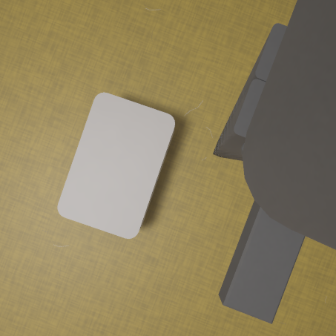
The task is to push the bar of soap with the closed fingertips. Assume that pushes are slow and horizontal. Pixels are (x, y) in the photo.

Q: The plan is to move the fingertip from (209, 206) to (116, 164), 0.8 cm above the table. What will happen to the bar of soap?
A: It slides along with almost no turn.

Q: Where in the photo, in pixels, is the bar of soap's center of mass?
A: (119, 166)
